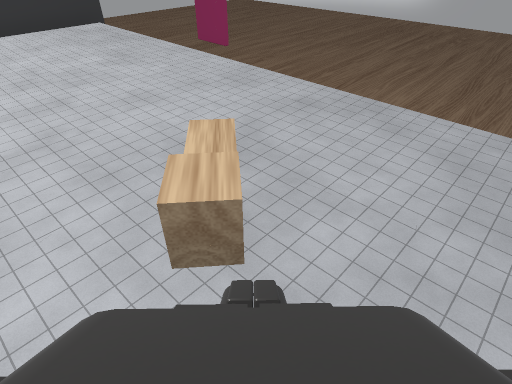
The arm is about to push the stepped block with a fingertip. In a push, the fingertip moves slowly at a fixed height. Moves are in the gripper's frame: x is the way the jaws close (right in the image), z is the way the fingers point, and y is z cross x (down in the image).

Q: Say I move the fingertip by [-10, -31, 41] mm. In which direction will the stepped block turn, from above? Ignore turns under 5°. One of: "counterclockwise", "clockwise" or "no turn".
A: no turn

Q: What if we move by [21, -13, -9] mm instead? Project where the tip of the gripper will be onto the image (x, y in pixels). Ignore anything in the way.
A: [306, 278]

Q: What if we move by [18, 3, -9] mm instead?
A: [300, 317]

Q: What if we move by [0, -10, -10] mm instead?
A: [253, 287]

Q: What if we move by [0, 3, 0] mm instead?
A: [253, 311]

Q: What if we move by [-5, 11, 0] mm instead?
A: [241, 330]

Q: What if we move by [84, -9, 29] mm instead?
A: [417, 264]

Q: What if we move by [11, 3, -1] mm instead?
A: [279, 310]
